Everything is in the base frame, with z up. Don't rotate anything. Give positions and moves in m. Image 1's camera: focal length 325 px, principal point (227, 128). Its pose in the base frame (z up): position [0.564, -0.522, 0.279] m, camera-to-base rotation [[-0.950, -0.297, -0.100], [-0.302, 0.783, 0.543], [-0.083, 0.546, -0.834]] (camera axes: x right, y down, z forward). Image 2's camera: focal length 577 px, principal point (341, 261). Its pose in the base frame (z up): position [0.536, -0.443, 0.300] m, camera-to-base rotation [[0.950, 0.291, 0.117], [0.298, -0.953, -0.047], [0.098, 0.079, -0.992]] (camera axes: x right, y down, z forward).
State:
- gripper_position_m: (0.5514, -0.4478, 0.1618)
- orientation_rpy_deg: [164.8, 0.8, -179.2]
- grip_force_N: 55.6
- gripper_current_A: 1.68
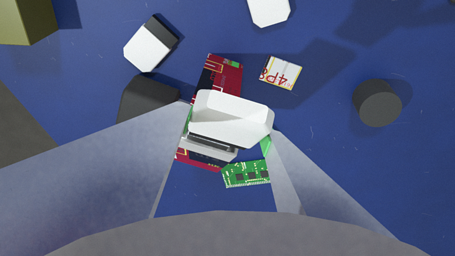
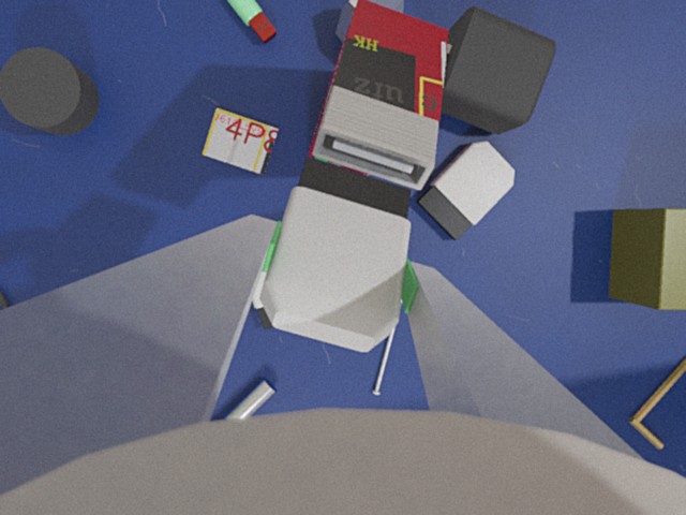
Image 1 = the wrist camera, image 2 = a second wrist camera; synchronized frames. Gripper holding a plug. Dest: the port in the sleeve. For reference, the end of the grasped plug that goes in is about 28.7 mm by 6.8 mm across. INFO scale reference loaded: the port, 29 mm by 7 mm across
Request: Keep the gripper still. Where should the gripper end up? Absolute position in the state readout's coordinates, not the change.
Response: (0.5514, -0.4478, 0.1618)
